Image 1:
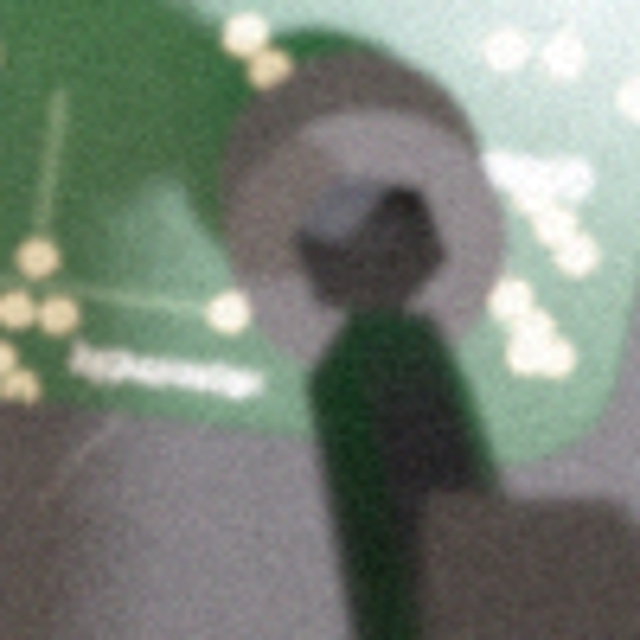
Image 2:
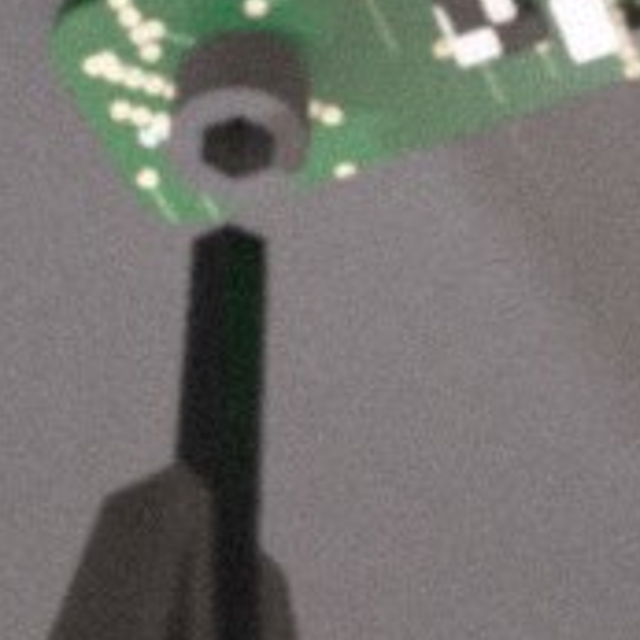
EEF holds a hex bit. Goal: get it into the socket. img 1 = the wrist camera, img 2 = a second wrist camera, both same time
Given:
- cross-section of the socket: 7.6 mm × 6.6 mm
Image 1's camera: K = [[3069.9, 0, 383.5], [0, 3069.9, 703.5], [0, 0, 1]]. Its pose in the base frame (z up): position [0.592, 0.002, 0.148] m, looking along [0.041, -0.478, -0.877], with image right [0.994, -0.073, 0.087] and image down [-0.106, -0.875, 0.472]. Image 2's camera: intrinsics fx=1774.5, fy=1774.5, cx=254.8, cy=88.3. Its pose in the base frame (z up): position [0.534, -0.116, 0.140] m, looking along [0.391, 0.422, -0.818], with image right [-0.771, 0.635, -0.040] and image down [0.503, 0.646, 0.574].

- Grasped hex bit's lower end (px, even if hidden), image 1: (386, 377)
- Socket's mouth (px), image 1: (369, 247)
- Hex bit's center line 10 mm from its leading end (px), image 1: (409, 469)
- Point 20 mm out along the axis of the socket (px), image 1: (410, 417)
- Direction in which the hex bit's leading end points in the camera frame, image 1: [-0.09, -0.45, 0.89]
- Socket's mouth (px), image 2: (237, 148)
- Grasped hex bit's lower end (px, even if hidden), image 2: (231, 251)
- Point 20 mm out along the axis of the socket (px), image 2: (225, 299)
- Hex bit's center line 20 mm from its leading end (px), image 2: (220, 434)
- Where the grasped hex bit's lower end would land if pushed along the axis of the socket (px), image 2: (239, 142)
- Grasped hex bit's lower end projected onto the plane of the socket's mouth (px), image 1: (358, 256)
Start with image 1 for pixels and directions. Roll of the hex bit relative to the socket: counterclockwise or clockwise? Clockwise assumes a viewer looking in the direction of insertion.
Counterclockwise
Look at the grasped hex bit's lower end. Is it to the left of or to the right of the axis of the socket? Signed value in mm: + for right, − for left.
-0.6
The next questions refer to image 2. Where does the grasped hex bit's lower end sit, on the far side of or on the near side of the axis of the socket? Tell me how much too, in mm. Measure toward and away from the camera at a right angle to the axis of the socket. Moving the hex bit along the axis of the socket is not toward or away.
0.6 mm to the near side
